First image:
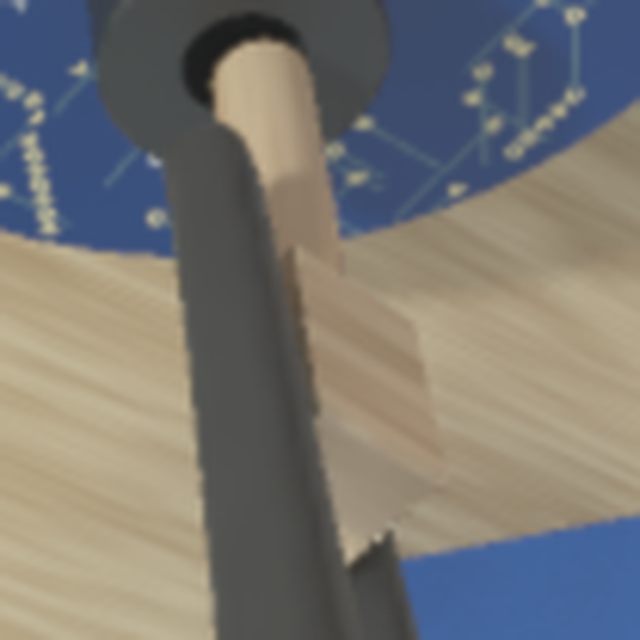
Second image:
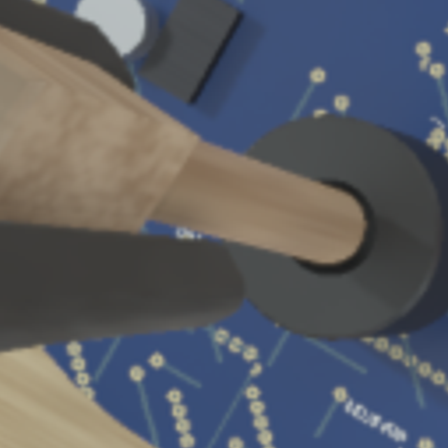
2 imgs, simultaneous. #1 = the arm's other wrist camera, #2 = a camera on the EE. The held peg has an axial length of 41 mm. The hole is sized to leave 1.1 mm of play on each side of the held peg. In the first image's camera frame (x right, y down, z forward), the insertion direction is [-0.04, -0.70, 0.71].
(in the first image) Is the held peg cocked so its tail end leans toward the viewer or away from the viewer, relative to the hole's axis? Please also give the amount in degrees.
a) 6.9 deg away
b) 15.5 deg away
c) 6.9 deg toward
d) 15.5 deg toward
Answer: c

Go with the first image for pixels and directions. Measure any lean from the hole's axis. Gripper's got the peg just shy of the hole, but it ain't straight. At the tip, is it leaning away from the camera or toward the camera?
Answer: Away

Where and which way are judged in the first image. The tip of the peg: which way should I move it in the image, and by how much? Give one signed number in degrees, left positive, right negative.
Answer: 1.8°

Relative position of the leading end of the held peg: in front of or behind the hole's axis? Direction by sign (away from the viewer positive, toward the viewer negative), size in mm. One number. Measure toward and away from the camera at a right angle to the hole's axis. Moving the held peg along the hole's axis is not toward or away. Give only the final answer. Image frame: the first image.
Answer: 0

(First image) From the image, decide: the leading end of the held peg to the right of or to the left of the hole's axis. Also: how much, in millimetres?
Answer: 1 mm right
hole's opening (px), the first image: (244, 65)
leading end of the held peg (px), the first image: (261, 83)
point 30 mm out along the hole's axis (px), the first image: (309, 378)
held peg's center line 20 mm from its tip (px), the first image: (288, 257)
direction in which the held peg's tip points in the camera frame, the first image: [0.02, -0.62, 0.78]
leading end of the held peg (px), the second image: (328, 226)
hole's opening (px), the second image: (328, 227)
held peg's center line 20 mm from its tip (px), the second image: (181, 181)
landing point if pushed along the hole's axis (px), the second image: (339, 227)
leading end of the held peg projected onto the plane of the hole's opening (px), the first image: (257, 65)

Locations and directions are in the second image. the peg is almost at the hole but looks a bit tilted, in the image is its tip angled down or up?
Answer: its tip is angled down.
